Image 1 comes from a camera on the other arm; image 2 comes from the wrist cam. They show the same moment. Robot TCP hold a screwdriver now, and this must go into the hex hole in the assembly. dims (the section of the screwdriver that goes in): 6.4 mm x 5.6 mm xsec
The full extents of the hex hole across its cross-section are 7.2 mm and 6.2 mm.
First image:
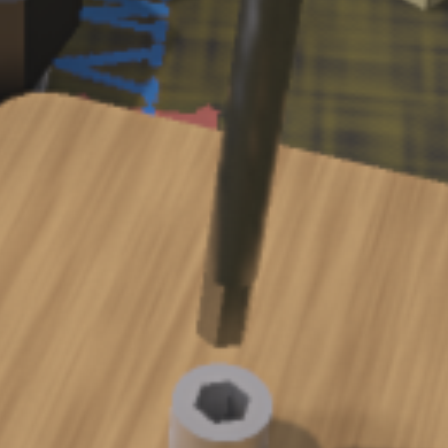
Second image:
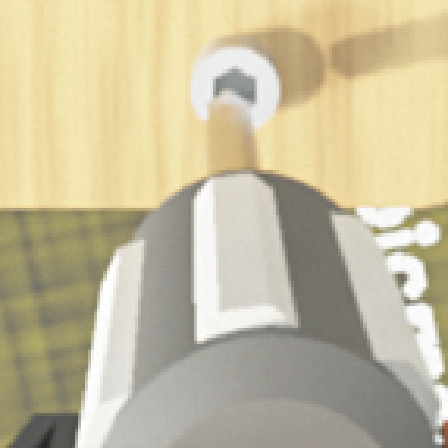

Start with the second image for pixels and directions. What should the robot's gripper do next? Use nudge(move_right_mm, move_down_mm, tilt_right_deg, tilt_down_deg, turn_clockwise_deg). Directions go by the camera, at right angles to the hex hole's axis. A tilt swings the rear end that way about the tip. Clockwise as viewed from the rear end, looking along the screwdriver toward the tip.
nudge(0.9, 0.1, -1, 4, 0)
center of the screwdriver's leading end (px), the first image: (221, 332)
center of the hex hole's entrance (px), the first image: (222, 401)
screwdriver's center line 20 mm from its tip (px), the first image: (241, 201)
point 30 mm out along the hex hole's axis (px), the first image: (240, 223)
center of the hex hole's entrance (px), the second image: (234, 91)
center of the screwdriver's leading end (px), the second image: (227, 113)
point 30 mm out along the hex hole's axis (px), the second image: (234, 153)
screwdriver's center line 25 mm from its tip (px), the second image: (232, 153)
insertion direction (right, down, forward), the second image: [-0.01, -0.15, 0.99]
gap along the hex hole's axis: 0.0118 m
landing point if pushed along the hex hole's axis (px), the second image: (228, 90)
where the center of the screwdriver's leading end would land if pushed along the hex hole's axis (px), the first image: (215, 399)

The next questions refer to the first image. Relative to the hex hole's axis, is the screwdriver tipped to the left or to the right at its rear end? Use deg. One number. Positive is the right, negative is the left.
2

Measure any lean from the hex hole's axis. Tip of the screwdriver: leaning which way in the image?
Left
